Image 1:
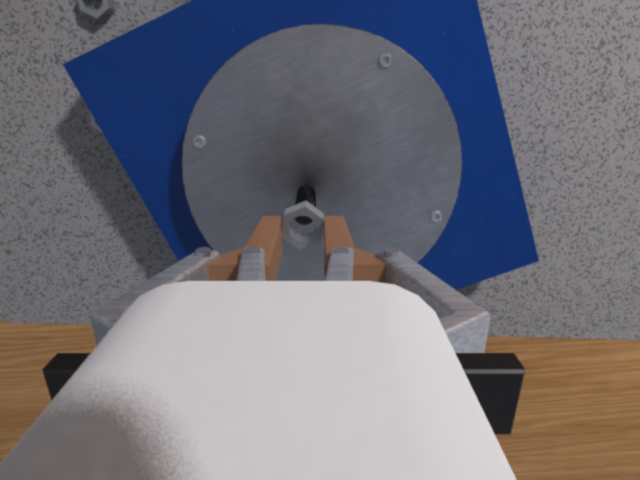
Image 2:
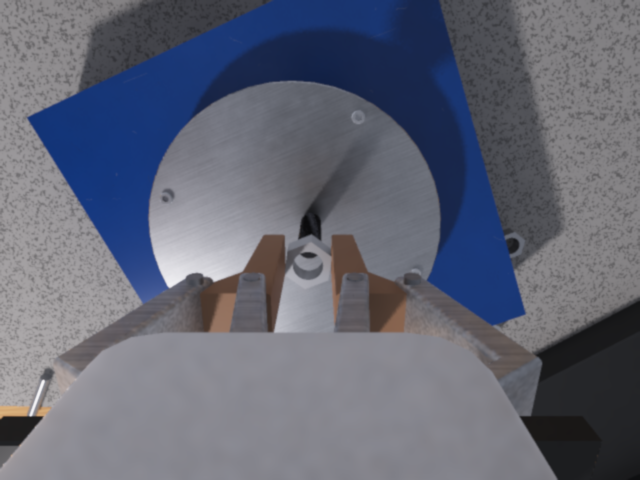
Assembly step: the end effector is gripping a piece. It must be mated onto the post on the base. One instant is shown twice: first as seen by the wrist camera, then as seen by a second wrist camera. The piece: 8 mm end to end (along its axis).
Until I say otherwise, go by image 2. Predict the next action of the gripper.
It's lined up and straight, so push it straight on.

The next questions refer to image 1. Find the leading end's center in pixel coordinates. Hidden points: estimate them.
(303,221)

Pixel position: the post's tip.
(304,214)

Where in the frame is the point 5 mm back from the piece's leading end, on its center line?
(302,225)

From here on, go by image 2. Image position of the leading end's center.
(308,257)

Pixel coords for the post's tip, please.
(309,247)

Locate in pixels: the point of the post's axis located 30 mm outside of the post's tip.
(307,280)

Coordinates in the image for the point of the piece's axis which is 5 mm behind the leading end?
(308,262)

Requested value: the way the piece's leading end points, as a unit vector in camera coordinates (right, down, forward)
[0.00, -0.34, 0.94]

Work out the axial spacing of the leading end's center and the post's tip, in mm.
9.6 mm

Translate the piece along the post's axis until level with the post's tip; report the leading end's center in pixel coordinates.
(309,248)

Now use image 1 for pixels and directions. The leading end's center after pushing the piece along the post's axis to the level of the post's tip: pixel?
(304,214)
